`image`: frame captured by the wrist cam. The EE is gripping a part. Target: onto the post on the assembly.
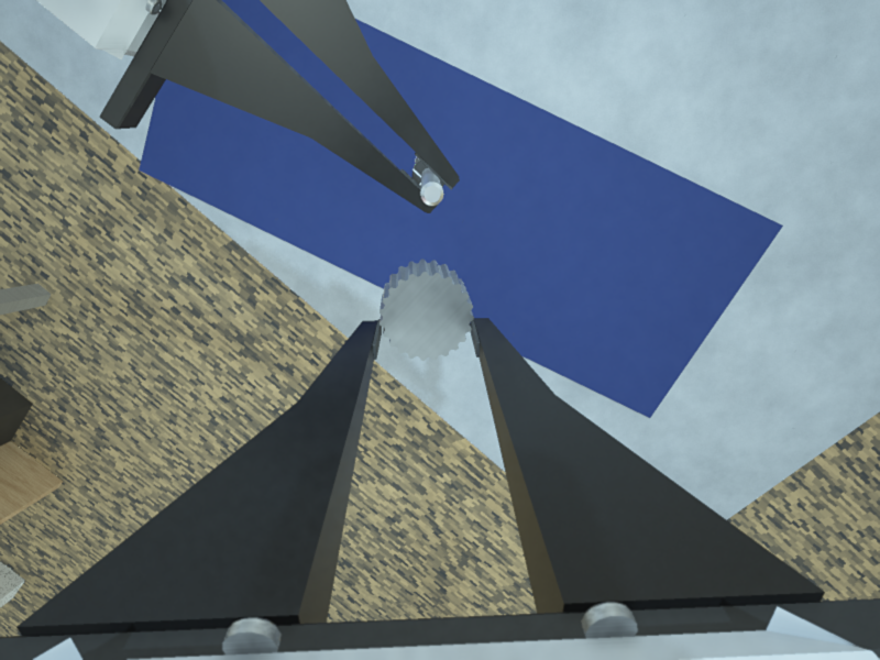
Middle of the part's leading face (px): [424, 301]
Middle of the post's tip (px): [432, 194]
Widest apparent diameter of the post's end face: 17 px
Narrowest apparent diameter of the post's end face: 16 px
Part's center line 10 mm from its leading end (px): [426, 311]
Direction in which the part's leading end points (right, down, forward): [-0.07, -0.38, 0.92]
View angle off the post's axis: 7 degrees

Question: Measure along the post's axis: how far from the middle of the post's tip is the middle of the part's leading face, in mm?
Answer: Hard to tell when looking along the axis: probably 0 to 3 mm. A side view would settle it.
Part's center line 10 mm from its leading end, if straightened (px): [424, 312]
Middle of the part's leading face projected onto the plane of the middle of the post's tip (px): [424, 300]

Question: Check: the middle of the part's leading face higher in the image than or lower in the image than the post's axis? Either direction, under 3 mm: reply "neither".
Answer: Lower

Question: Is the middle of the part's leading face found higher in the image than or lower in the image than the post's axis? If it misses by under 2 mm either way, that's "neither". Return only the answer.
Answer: Lower

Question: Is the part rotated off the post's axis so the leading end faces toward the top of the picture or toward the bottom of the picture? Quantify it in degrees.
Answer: Down, 1 degree

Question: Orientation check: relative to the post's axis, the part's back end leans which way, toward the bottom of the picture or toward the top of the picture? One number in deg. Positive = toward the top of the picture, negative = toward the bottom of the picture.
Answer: 1

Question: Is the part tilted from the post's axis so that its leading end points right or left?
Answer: Left

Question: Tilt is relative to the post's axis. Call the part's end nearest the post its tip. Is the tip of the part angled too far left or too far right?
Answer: Too far left
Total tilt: 3 degrees
